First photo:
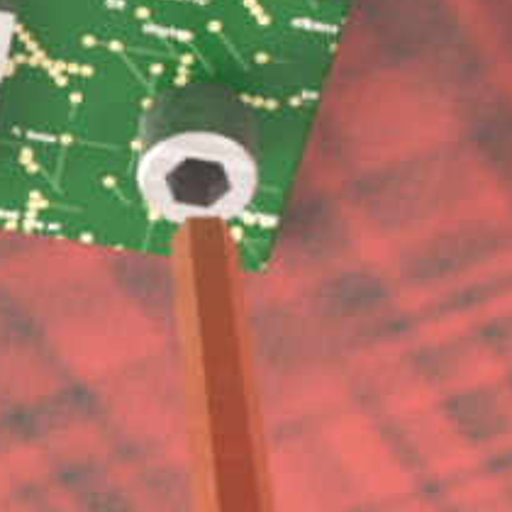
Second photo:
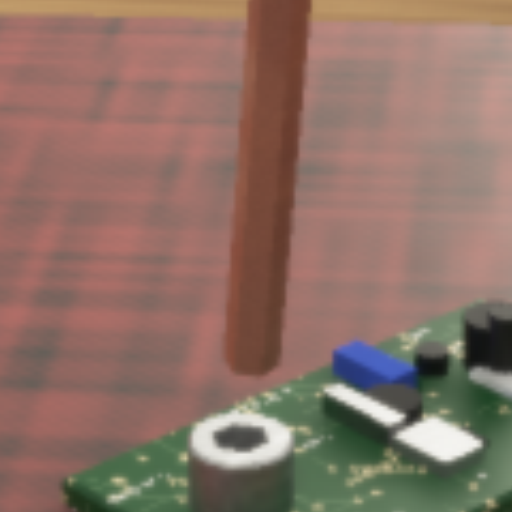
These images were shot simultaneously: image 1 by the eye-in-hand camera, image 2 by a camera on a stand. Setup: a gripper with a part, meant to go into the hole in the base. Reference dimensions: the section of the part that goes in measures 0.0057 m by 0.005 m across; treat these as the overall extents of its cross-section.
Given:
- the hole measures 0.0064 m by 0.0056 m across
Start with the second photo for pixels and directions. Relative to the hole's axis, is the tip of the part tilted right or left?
left
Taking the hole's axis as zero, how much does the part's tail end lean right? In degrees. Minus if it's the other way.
4
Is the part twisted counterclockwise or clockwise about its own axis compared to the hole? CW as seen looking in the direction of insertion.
counterclockwise
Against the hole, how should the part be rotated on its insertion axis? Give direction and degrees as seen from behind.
Clockwise 9°
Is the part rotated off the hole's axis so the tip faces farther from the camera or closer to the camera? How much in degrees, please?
8 deg farther
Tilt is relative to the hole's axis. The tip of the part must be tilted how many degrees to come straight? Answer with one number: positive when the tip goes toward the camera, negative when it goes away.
+8°
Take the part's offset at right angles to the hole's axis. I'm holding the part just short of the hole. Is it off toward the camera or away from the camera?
It's off toward the camera.
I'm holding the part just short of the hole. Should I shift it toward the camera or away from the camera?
I should shift it away from the camera.
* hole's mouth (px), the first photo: (198,182)
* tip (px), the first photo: (202,237)
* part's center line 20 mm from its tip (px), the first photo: (220,388)
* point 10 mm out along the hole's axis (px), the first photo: (197,258)
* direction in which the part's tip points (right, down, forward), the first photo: [-0.04, -0.39, 0.92]
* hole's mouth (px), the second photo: (240,437)
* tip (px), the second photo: (251,363)
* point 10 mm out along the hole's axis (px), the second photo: (239,351)
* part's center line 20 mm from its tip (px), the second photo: (264,194)
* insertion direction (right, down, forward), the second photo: [0.04, 0.86, 0.51]
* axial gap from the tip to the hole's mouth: 0.9 cm
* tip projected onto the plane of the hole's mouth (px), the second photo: (251,444)
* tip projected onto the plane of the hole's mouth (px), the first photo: (202,168)
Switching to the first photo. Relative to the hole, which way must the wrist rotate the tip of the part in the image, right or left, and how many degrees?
Right, 4 degrees
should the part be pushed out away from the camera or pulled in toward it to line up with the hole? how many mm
pushed out away from the camera, 2 mm
